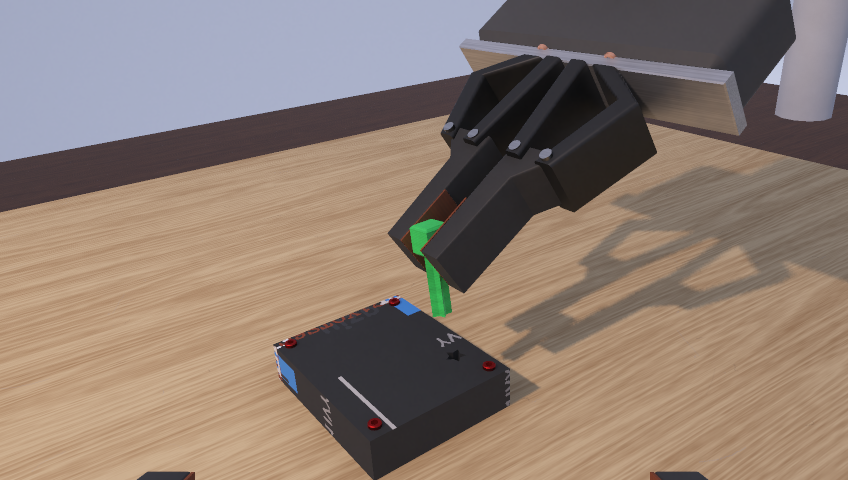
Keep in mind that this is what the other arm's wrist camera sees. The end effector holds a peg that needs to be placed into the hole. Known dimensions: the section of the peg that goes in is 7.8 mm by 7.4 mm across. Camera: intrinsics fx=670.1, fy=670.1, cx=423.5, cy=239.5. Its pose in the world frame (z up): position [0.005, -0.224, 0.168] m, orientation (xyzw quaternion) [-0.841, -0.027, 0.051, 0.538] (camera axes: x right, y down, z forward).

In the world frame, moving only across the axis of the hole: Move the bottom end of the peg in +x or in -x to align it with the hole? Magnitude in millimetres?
+x, 4.5 mm
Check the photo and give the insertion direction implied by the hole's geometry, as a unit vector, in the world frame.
[0.00, 0.00, -1.00]
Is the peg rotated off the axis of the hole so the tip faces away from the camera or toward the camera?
toward
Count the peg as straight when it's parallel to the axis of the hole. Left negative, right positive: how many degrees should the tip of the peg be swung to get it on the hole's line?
-4°
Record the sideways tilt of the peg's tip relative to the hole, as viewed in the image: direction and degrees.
Right, 4°
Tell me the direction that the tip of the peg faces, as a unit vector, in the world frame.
[0.09, -0.09, -0.99]
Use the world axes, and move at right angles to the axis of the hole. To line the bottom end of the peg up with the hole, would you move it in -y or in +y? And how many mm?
+y, 0.8 mm
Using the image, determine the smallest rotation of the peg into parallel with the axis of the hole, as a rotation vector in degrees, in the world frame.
[5, 5, 0]
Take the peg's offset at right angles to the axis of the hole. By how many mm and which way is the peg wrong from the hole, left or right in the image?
4.5 mm left
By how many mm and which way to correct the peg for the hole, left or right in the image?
4.5 mm right
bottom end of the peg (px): x=441, y=313
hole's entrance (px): x=455, y=355
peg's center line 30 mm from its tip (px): x=431, y=239
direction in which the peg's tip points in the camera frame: [0.13, 0.94, 0.32]
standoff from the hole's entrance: 19.5 mm
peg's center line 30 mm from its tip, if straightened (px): x=437, y=241
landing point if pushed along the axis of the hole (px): x=443, y=356
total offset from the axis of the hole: 4.5 mm
